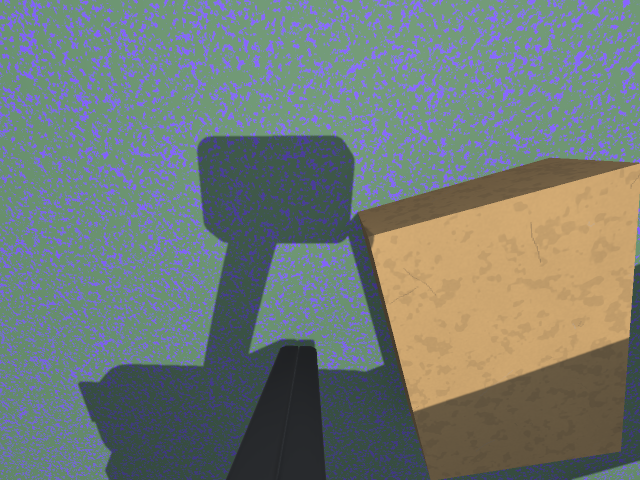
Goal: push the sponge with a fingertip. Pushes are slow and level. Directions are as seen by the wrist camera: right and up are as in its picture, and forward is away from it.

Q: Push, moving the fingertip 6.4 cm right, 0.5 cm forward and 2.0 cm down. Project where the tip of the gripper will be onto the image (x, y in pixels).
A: [463, 397]

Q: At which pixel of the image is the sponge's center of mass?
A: [486, 329]

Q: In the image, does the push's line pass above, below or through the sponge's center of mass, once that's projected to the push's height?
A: Below it

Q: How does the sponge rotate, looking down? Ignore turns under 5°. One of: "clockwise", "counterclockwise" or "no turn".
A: counterclockwise
